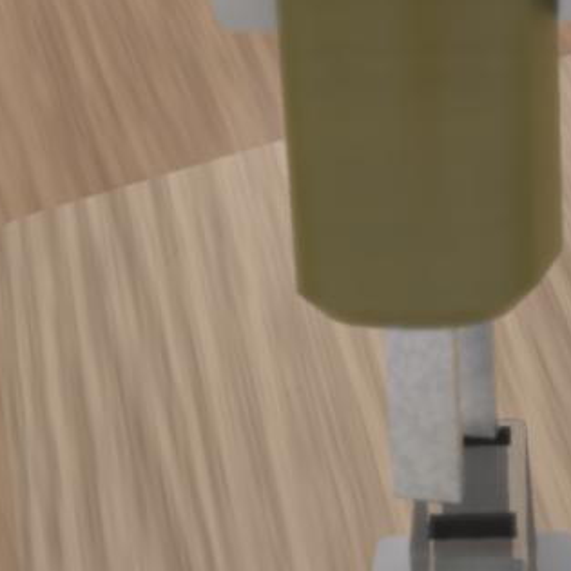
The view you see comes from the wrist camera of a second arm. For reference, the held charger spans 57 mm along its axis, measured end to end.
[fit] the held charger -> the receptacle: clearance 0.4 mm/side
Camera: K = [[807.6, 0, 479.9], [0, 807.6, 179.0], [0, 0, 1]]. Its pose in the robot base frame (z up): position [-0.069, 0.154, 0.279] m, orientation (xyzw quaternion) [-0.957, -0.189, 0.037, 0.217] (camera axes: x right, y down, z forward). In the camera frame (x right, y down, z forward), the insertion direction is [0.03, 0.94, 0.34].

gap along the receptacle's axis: 1.6 mm
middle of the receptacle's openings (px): [473, 477]
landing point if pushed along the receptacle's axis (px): [450, 477]
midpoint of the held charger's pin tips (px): [449, 464]
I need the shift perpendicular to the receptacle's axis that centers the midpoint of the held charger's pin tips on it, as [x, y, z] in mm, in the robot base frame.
[2.1, 0.8, 0.1]
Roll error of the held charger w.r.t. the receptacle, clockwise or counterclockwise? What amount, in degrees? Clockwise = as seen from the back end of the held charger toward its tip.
15° clockwise
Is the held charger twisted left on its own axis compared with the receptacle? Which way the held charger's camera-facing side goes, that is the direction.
yes
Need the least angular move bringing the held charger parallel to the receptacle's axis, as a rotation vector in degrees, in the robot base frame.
[10, 5, 0]
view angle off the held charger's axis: 62°
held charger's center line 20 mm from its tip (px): [440, 265]
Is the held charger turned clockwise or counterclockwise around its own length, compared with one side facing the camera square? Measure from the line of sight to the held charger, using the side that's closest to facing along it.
clockwise
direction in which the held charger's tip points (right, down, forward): [0.04, 0.99, 0.15]
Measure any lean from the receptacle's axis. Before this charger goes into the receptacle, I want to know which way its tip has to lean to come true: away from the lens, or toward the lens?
Away from the lens
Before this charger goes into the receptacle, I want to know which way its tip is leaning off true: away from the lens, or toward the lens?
Toward the lens
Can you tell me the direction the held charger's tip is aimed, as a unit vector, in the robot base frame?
[0.35, -0.75, -0.56]
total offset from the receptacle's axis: 2.2 mm
